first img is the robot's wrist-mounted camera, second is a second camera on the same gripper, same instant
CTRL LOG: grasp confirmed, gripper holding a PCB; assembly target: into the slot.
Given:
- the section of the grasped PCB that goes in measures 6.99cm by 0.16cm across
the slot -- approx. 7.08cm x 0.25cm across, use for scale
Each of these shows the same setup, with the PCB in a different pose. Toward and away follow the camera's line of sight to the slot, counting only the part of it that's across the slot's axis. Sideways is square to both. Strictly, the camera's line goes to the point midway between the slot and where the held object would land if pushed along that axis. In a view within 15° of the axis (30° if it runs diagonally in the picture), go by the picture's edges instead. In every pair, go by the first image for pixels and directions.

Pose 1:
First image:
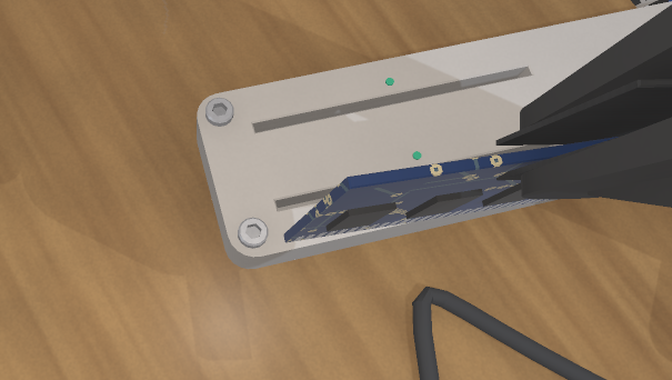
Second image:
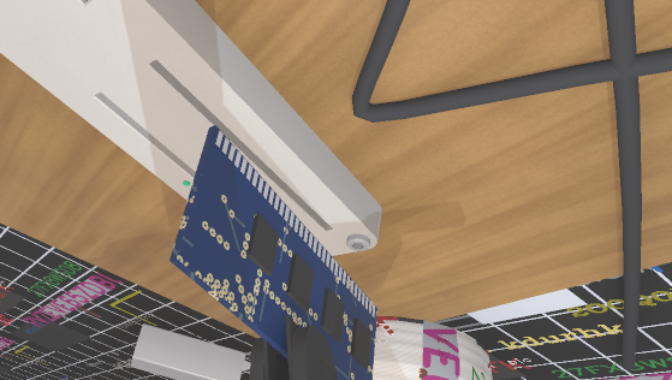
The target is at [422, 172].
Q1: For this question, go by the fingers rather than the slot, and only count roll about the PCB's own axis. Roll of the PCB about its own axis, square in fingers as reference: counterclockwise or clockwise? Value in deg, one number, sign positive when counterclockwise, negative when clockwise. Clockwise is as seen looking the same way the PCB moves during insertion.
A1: 8
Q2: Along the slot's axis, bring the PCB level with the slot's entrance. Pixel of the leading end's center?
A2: [417, 242]

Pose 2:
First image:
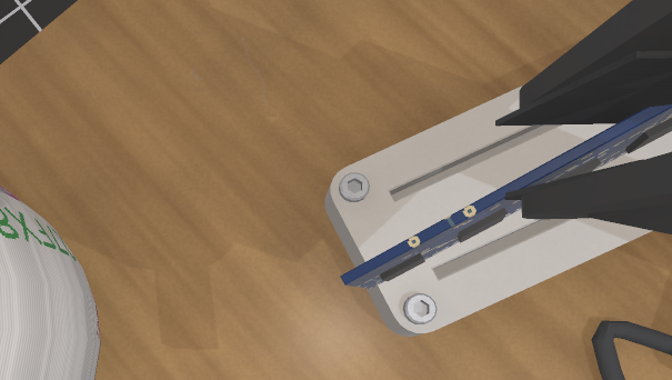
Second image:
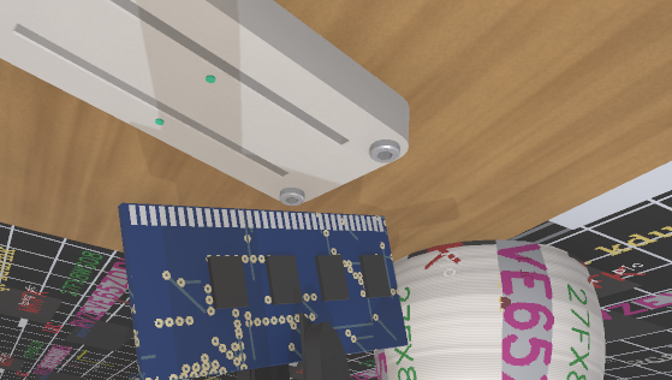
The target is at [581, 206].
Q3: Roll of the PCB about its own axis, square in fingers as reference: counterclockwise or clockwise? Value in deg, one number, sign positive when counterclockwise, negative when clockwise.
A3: 29
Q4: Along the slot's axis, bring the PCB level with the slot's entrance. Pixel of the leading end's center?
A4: [489, 225]

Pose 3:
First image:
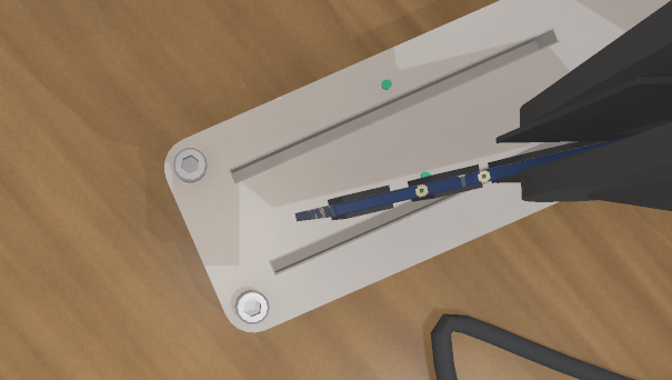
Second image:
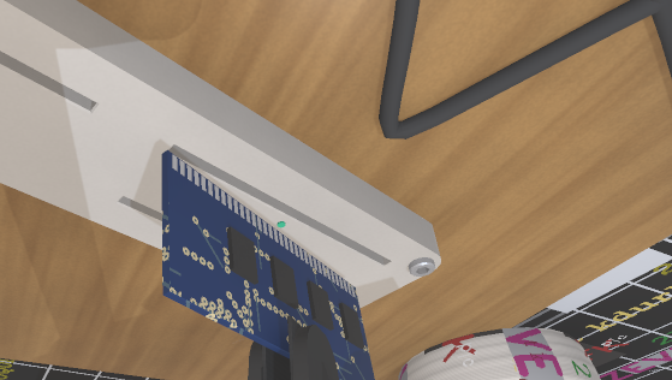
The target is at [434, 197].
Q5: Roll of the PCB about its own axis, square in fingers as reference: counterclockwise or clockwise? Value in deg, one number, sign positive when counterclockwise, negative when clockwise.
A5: 12
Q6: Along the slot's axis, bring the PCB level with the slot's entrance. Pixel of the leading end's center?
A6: [458, 180]
